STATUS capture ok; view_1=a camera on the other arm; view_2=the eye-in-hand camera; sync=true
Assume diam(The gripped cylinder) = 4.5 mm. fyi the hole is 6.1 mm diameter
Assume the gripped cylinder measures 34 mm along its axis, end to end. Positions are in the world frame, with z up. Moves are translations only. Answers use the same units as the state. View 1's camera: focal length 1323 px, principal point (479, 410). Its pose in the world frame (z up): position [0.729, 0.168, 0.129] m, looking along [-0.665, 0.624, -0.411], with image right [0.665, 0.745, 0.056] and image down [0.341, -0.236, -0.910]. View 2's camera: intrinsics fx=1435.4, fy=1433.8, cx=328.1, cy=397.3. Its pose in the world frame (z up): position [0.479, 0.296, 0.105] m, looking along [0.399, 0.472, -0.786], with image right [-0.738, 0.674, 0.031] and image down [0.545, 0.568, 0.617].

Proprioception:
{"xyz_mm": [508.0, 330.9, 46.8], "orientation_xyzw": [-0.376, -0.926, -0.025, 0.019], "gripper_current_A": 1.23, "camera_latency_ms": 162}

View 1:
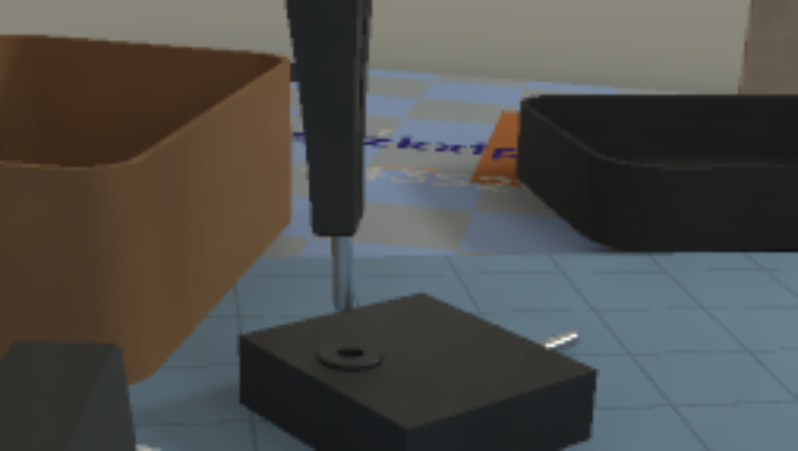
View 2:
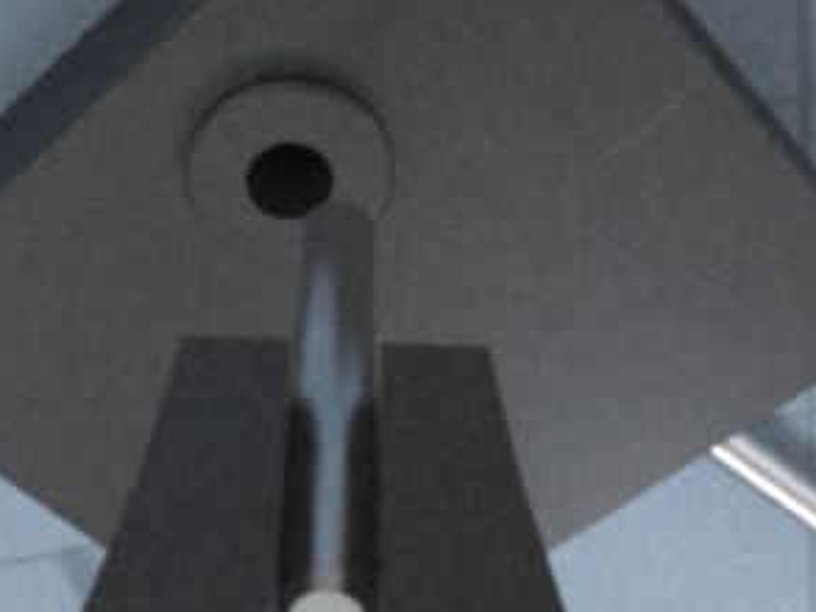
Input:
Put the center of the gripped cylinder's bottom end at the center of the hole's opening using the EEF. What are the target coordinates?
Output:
[511.4, 330.2, 37.7]
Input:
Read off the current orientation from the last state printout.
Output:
[-0.376, -0.926, -0.025, 0.019]
